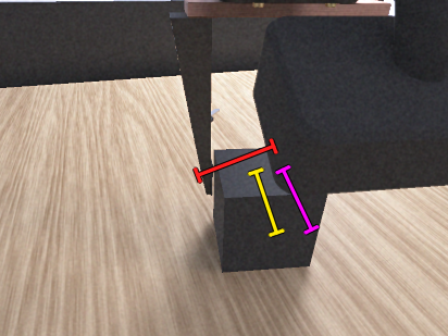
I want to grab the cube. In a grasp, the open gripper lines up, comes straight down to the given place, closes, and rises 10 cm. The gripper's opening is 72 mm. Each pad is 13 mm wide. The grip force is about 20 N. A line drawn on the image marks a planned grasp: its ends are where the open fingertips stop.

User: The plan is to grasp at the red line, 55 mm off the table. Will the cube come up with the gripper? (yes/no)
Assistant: no
